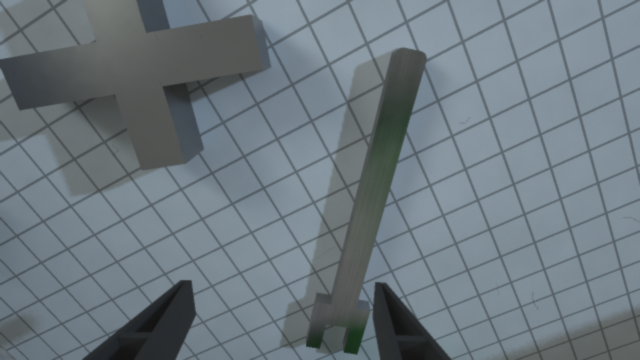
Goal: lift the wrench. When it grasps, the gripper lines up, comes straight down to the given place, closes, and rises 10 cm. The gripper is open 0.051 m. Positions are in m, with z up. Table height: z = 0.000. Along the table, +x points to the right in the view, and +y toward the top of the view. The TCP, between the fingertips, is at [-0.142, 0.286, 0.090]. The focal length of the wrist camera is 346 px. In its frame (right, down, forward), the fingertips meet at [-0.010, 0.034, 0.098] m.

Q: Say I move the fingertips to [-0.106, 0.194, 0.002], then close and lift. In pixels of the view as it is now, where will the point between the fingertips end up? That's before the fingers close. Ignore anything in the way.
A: [361, 328]

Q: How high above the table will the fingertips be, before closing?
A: 0.002 m

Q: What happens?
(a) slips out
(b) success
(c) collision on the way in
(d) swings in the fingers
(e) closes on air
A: c

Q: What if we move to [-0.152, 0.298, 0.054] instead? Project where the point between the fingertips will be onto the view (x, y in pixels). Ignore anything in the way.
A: [264, 208]

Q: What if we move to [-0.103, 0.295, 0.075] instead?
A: [409, 247]

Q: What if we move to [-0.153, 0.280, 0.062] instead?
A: [262, 264]

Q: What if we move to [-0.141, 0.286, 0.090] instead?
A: [284, 298]

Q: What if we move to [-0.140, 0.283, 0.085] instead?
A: [291, 298]

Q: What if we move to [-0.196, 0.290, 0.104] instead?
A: [54, 325]
